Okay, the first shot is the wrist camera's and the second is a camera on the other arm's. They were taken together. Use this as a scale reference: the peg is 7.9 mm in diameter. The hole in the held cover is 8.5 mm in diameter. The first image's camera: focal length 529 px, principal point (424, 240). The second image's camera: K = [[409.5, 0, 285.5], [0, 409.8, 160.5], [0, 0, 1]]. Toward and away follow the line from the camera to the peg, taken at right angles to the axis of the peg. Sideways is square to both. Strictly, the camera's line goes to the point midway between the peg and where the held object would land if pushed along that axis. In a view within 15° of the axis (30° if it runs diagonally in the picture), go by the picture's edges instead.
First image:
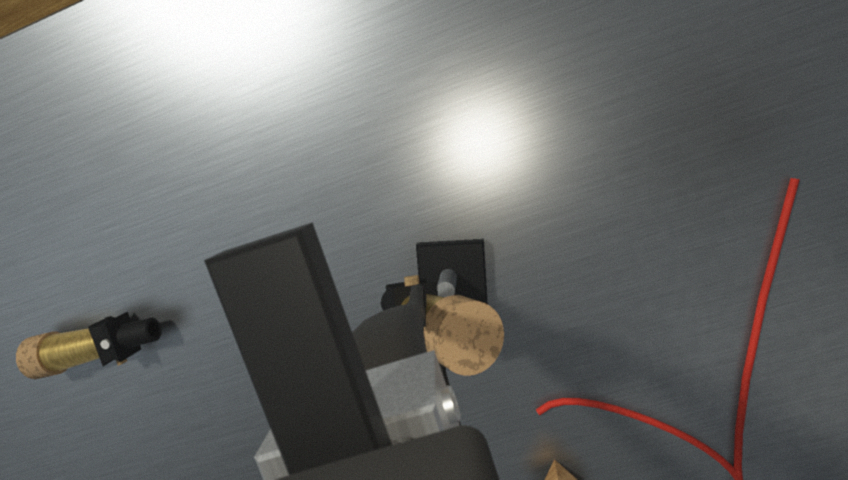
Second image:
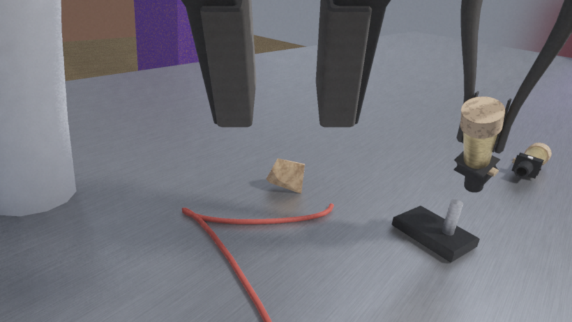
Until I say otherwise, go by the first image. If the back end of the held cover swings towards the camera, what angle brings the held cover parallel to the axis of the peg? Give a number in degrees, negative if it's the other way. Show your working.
Leading end at (394, 301)
50 mm back along its center line: (444, 325)
If it were straight, that would be at (369, 347)
The difference has a component of 40.1 px towards the camera
At about 2.88 px/mm, that's 40.1 / 2.88 = 13.9 mm
Its back end leans asin(13.9 / 50) = 16° that way, so its leading end points away from the camera
Final answer: -16
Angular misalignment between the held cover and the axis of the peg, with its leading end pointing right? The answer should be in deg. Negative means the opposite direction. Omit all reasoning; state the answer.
-24
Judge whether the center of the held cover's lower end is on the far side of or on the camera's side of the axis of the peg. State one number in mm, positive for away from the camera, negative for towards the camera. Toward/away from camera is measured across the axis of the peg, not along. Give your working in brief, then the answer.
The first image: leading end at (394, 301), peg at (445, 291)
The second image: leading end at (473, 185), peg at (456, 202)
Let g be the gap along the axis, d the offset away from the first image's camera, and s the offset to the right in the first image
s ≈ -18.3 mm
In the first image it looks 9.2 mm out along the axis: 0.28 g + 0.95 d + 0.14 s = 9.2
In the second image it looks 14.0 mm out along the axis: 0.9 g + 0.33 d - 0.29 s = 14.0
Solving: g = 5.7 mm, d = 10.7 mm
Final answer: 10.7
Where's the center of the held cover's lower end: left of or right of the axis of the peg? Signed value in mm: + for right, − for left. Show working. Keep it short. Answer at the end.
Leading end at (394, 301), peg at (445, 291)
Gap along the axis ≈ 5.9 mm
Pushed straight on, it lands at (396, 297)
Its miss has a component of 43.0 px left
Scale that way ≈ 2.35 px/mm
Offset = 43.0 / 2.35 = 18.3 mm
Final answer: -18.3
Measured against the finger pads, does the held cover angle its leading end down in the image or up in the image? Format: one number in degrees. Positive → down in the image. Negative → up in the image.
-1
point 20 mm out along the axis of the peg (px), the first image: (441, 305)
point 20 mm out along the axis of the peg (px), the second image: (465, 175)
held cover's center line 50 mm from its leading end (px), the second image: (479, 133)
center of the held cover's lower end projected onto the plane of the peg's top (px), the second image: (471, 193)
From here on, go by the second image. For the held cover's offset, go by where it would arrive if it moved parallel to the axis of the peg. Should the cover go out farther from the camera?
No
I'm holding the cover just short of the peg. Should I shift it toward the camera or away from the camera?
I should shift it toward the camera.
